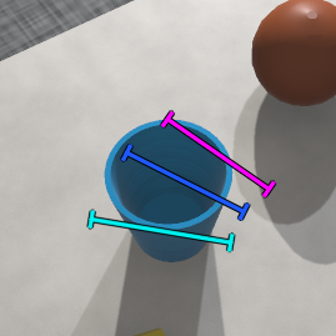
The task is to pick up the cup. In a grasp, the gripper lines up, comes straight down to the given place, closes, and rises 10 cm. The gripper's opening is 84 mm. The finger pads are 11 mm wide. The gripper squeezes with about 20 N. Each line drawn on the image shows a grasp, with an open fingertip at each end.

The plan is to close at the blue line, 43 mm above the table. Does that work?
Yes
